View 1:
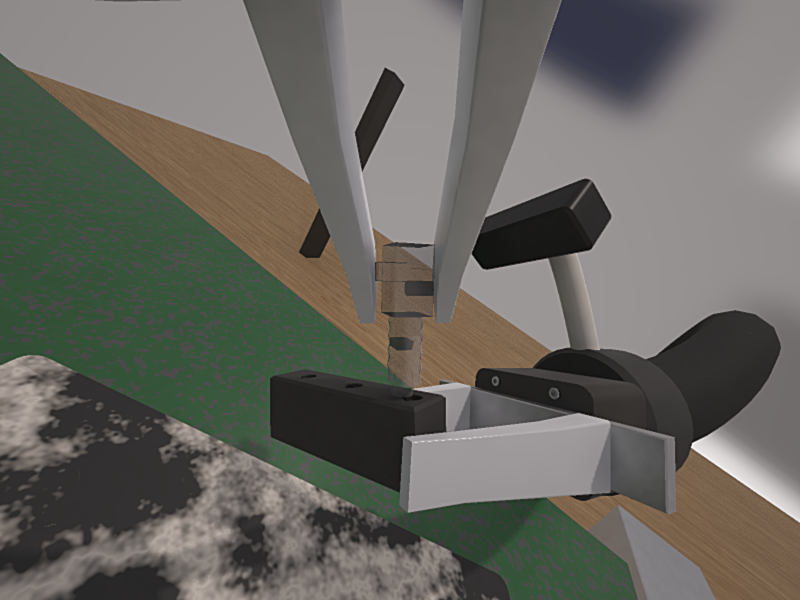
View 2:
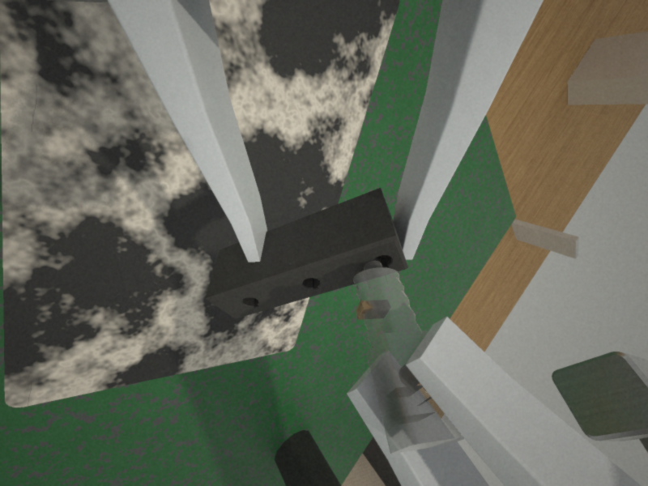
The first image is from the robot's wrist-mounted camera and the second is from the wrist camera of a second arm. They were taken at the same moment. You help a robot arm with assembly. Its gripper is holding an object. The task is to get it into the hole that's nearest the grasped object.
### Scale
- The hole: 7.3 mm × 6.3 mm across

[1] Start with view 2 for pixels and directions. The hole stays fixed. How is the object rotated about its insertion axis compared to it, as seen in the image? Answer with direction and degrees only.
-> clockwise 34 degrees

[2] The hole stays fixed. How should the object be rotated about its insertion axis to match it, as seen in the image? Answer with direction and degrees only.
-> counterclockwise 34 degrees

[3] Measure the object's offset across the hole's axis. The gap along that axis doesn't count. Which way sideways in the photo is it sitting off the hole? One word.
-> left

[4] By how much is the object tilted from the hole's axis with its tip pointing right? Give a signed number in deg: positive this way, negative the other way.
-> -5

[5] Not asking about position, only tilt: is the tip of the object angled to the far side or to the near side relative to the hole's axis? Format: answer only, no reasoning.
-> near side
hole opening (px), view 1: (412, 397)
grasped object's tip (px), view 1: (403, 394)
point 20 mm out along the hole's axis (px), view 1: (411, 335)
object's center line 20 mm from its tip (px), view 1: (405, 334)
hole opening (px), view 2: (382, 261)
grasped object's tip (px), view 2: (372, 265)
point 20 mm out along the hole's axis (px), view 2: (396, 316)
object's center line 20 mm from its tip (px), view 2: (390, 320)
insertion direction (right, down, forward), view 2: [-0.04, -0.73, 0.68]
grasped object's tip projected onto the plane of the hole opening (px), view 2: (372, 265)
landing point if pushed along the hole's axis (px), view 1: (403, 395)
